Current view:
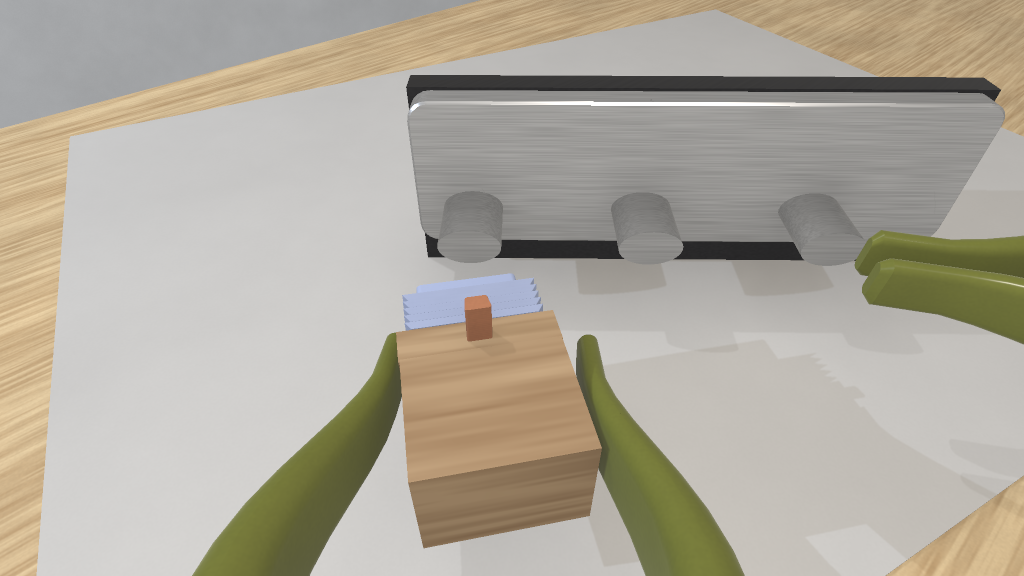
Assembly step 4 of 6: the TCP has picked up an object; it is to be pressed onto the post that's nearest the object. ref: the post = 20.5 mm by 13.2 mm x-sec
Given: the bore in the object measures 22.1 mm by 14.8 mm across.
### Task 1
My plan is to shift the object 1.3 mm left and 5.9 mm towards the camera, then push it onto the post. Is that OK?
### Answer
No. That move goes the wrong way. Tilt the object's rear end 12° left and 2° away from the camera, pivoting on its leading end. Shift the object 1.3 mm left and 5.9 mm away from the camera. Then push it straight on.
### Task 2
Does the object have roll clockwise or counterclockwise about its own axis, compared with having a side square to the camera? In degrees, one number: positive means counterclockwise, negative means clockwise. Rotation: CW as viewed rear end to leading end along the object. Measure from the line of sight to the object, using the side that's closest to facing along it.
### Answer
-5
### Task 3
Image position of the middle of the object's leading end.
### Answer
[467, 304]
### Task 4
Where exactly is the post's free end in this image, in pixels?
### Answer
[469, 247]
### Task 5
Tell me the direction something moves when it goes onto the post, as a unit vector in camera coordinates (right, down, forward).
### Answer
[0.01, -0.68, 0.74]
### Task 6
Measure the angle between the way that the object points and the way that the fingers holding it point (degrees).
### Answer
19
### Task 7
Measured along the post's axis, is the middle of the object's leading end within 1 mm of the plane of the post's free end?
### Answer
no
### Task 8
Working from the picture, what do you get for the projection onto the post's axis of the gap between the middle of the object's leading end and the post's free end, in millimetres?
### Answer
32.0
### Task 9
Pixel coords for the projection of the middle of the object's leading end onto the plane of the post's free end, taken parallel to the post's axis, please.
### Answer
[474, 233]
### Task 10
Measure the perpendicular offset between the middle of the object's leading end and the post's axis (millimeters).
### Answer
6.0
